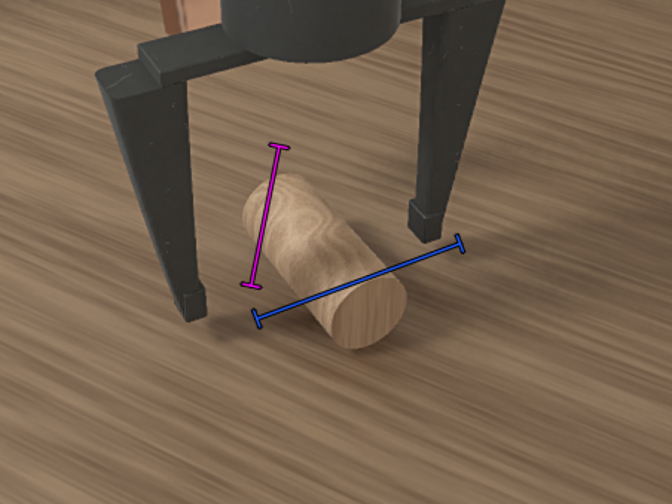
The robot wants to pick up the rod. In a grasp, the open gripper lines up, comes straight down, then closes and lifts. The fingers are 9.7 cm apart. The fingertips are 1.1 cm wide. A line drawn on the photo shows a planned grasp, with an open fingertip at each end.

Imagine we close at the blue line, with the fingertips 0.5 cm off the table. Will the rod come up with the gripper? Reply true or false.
true
